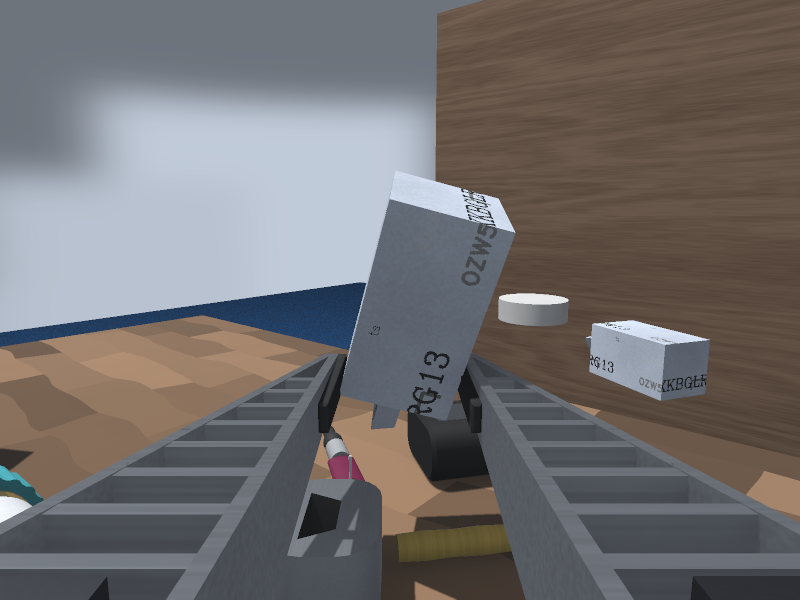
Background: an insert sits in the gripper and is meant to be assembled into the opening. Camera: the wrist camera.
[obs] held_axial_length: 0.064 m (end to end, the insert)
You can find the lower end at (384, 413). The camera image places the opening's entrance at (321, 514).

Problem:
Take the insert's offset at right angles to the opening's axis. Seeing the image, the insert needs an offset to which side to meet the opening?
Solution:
The left
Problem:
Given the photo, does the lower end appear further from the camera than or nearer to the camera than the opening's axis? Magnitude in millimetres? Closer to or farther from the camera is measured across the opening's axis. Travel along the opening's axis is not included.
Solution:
24.1 mm further
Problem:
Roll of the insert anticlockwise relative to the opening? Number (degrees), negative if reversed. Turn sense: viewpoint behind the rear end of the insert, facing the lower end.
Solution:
0
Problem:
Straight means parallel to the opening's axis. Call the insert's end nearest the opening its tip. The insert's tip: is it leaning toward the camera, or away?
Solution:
away
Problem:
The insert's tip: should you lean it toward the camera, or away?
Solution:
toward
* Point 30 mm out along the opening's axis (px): (318, 395)
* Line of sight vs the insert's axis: 54°
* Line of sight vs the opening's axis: 60°
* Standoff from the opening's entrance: 16.0 mm
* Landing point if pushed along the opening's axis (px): (384, 465)
